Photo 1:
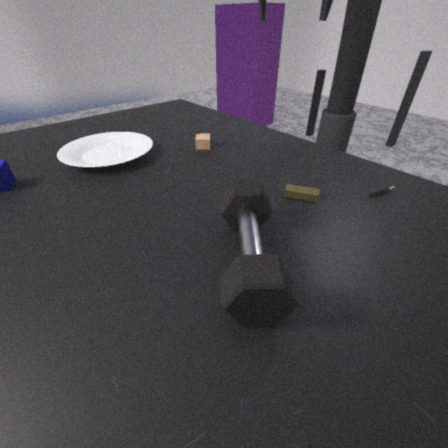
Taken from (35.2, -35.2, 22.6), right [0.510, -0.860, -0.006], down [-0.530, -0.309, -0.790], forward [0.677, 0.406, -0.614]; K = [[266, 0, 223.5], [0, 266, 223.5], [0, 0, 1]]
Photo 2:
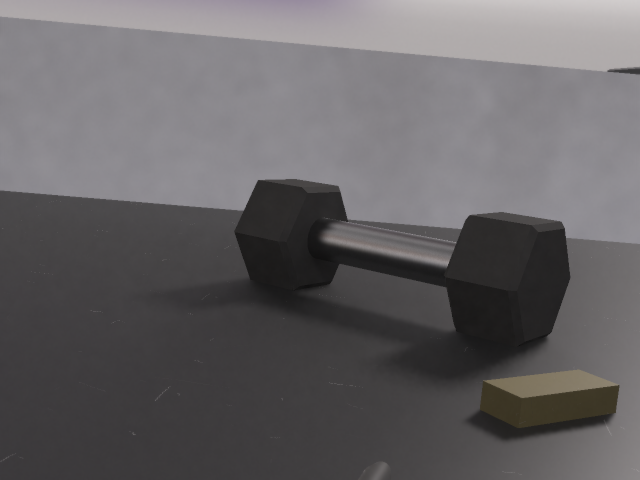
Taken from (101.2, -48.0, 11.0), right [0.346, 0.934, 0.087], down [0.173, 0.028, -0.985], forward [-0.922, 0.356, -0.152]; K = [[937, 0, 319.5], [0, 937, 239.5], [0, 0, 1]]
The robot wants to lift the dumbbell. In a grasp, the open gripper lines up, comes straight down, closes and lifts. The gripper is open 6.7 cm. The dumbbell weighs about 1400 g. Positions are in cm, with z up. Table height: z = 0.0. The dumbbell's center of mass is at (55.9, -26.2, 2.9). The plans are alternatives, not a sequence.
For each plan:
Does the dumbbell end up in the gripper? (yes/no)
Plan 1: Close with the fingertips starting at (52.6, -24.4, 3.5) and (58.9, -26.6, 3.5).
no
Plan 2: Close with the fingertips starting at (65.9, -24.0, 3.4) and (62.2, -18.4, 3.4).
no
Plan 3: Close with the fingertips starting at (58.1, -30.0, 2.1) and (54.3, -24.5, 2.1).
yes
